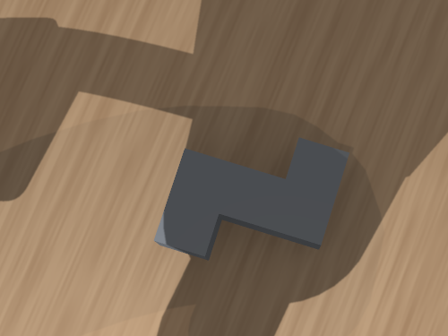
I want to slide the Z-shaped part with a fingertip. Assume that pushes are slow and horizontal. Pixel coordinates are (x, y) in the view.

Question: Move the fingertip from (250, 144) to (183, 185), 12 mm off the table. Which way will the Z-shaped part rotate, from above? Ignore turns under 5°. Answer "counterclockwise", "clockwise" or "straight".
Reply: counterclockwise
